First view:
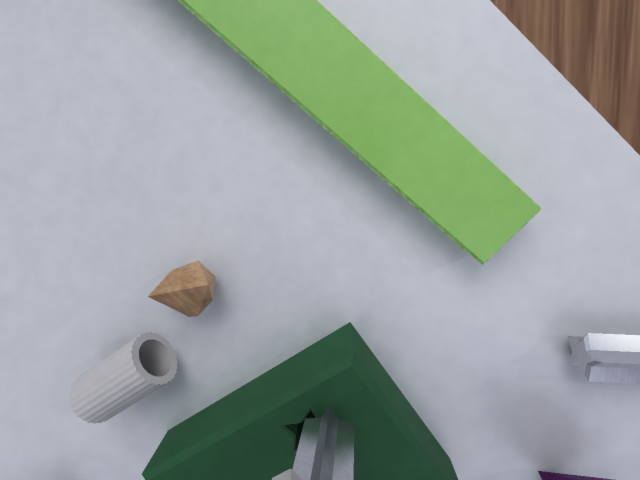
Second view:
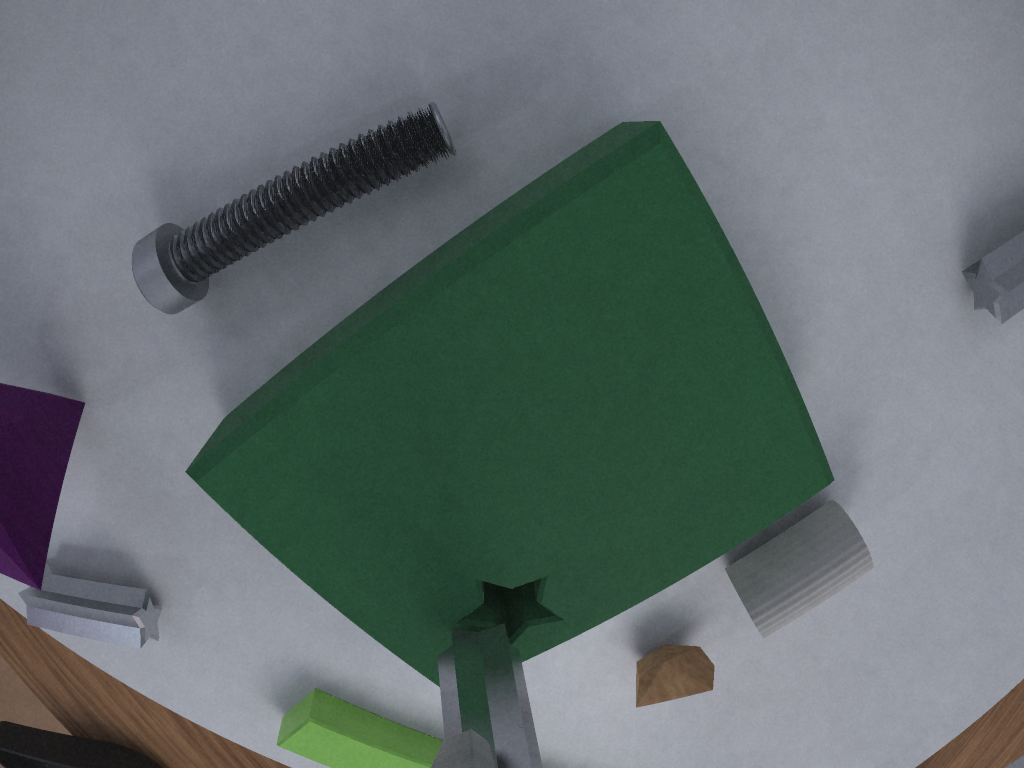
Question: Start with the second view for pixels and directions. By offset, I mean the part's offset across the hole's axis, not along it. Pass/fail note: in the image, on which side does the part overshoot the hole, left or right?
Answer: Left
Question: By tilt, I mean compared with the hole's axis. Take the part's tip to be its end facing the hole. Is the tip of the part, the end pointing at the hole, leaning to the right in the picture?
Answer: No
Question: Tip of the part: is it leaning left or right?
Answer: Left.
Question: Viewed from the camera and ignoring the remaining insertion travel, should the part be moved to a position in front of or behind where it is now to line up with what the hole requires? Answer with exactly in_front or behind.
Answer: in_front
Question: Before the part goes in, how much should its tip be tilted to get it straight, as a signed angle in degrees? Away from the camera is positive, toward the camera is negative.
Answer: +7°
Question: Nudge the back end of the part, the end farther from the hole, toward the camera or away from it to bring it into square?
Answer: Toward the camera
